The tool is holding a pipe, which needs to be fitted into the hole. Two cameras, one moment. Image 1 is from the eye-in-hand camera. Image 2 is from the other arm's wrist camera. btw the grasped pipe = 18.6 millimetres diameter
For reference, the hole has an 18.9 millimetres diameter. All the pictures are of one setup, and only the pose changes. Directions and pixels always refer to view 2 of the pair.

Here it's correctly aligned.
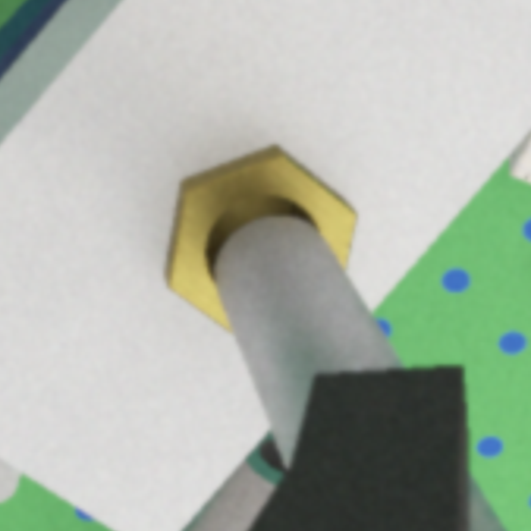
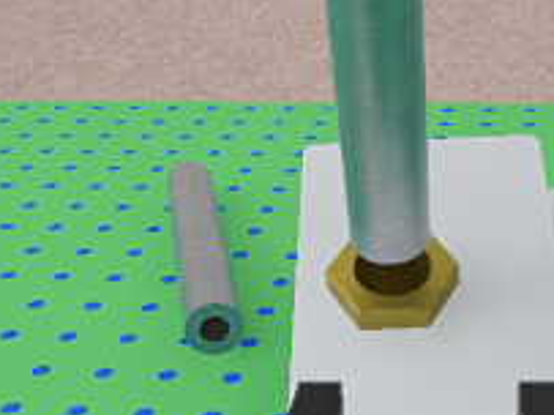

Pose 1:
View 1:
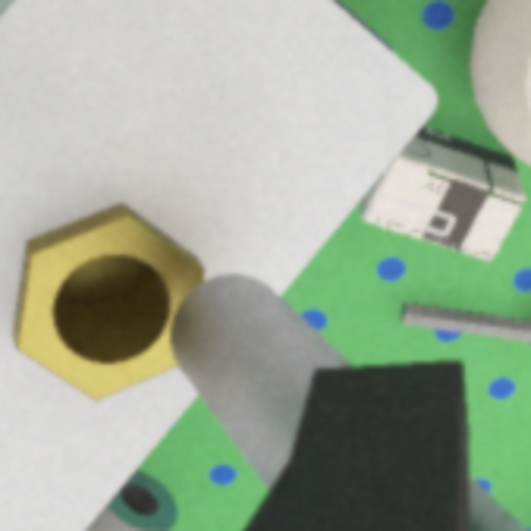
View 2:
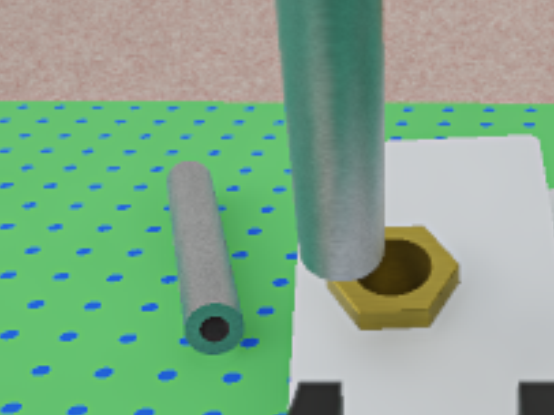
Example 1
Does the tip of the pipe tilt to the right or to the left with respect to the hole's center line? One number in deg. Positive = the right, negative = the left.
-3
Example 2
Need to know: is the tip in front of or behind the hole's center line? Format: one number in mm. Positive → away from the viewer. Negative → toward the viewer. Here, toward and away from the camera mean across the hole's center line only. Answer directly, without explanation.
-10.3
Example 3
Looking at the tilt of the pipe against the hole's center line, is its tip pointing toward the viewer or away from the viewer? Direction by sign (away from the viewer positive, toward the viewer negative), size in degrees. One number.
+5
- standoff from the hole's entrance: 18.0 mm

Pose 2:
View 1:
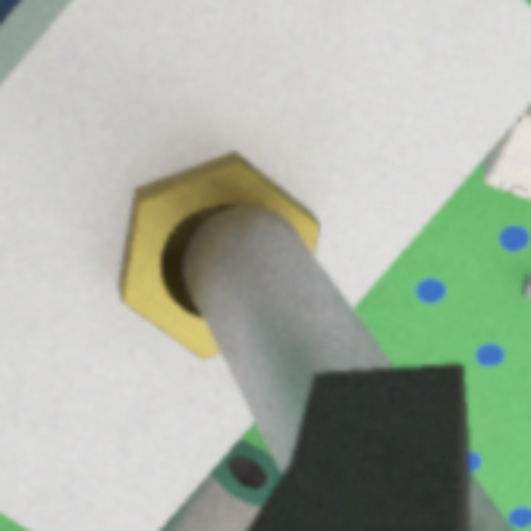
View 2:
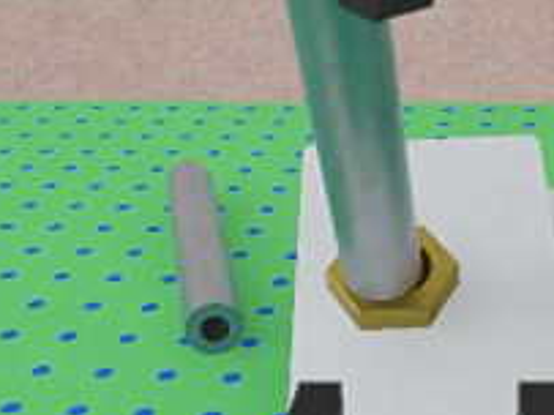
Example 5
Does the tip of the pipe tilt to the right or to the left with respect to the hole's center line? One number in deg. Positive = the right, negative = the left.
+3
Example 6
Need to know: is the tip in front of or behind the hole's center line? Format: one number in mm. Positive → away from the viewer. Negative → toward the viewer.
-2.2
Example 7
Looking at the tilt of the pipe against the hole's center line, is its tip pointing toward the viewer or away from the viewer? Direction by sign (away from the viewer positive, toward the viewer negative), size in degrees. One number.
+1
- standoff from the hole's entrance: 1.3 mm
